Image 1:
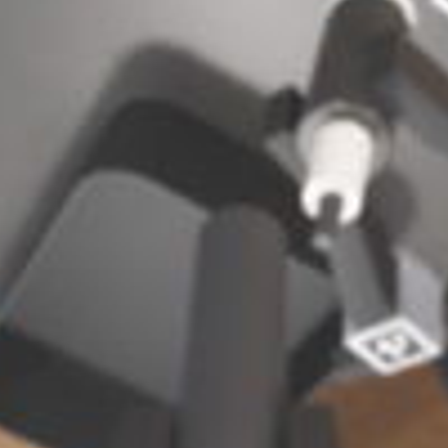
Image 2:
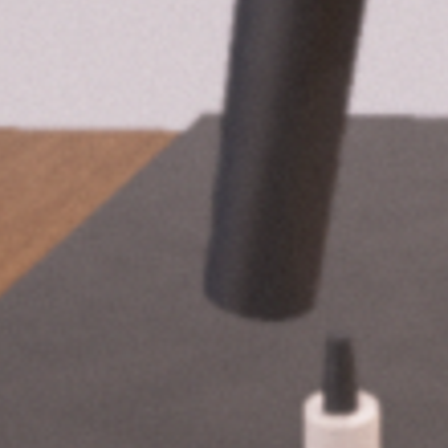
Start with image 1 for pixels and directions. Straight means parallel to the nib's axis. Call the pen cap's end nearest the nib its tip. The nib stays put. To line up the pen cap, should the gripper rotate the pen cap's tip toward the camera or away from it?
Rotate the tip 8° toward the camera.
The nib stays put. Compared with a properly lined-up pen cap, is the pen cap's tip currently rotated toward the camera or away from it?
The tip is rotated 8° away from the camera.
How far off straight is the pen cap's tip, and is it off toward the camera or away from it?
8°, away from the camera
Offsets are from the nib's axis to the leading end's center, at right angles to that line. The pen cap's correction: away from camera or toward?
Toward the camera.
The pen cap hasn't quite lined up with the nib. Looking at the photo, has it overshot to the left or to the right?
It has overshot to the left.
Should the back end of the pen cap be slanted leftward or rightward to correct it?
It should be slanted leftward.
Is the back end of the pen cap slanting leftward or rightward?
It slants rightward.
